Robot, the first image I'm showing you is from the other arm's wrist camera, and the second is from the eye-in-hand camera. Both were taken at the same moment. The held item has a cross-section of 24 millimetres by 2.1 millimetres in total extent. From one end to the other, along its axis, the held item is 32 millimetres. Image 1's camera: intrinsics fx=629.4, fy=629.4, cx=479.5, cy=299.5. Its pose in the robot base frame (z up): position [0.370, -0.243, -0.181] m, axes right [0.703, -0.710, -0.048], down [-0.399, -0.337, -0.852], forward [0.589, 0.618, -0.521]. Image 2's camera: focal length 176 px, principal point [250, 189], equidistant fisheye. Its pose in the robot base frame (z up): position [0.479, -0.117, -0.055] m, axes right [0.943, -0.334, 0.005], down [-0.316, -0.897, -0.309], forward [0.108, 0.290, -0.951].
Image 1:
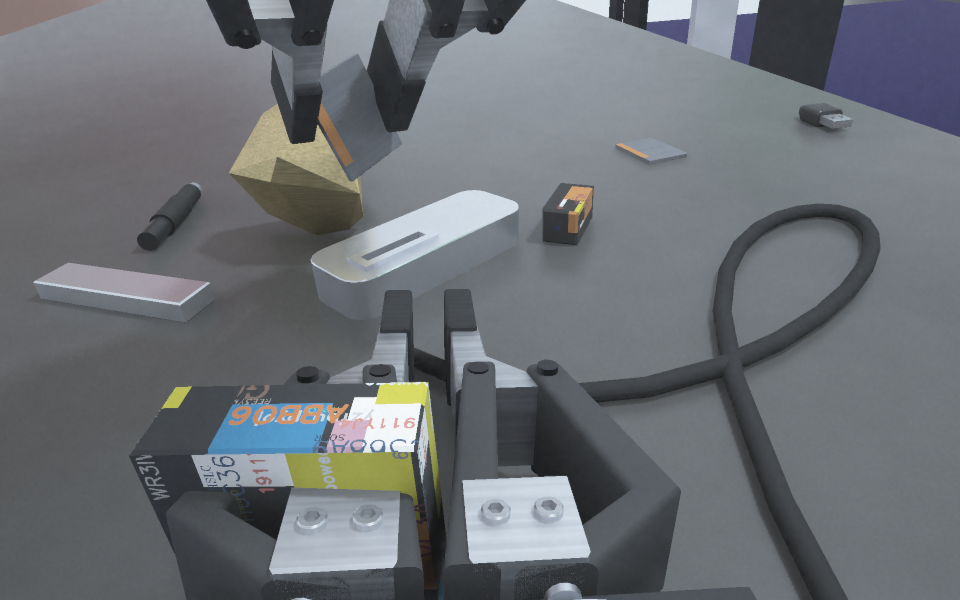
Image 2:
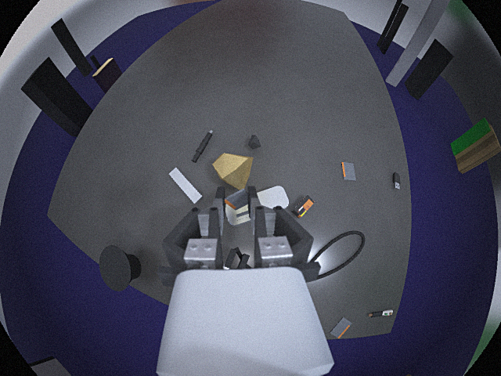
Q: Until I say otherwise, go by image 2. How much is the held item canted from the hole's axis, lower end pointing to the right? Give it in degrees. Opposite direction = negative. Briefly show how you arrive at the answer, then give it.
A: Lower end at [244, 205]
30 mm back along its center line: [233, 195]
If it were straight, that would be at [243, 198]
The difference has a component of 9.8 px to the left
At about 1.02 px/mm, that's 9.8 / 1.02 = 9.6 mm
Its top leans asin(9.6 / 30) = 19° that way, so its lower end points to the right
Answer: 19

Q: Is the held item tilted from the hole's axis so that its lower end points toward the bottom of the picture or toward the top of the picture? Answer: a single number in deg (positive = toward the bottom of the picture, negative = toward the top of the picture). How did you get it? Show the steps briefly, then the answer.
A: Lower end at [244, 205]
30 mm back along its center line: [233, 195]
If it were straight, that would be at [243, 198]
The difference has a component of 3.2 px toward the top of the picture
At about 0.99 px/mm, that's 3.2 / 0.99 = 3.2 mm
Its top leans asin(3.2 / 30) = 6° that way, so its lower end points toward the bottom of the picture
Answer: 6

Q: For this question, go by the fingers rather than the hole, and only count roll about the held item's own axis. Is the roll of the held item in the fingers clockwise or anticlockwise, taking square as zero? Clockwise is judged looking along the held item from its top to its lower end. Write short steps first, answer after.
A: Across its lower end, its midline runs from [235, 209] to [253, 200]
Square in the fingers, that would run from [234, 206] to [254, 203]
So it's rolled about 19° anticlockwise
Answer: Anticlockwise

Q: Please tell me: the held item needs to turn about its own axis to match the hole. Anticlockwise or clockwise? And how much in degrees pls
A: Clockwise, 4°

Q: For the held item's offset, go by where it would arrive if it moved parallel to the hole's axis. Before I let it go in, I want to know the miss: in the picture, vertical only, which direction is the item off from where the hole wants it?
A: Up

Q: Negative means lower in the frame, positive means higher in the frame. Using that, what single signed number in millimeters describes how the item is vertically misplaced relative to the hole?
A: +3.4 mm

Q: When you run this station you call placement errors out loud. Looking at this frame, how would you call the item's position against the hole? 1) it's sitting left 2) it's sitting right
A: 1

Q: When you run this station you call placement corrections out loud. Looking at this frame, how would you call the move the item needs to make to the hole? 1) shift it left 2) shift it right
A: 2
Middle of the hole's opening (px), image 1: [394, 245]
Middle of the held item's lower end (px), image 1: [376, 162]
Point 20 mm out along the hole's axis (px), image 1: [387, 192]
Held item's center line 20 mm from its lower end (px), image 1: [347, 106]
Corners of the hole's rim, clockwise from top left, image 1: [360, 256], [418, 231], [426, 234], [367, 260]
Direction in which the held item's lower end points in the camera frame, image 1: [0.38, 0.77, 0.52]
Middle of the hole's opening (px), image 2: [246, 212]
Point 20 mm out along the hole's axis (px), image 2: [245, 209]
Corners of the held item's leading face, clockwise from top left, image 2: [235, 209], [253, 199], [254, 201], [235, 210]
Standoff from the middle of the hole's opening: 29.7 mm
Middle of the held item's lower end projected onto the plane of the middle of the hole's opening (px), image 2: [245, 210]
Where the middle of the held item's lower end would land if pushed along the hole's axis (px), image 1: [387, 242]
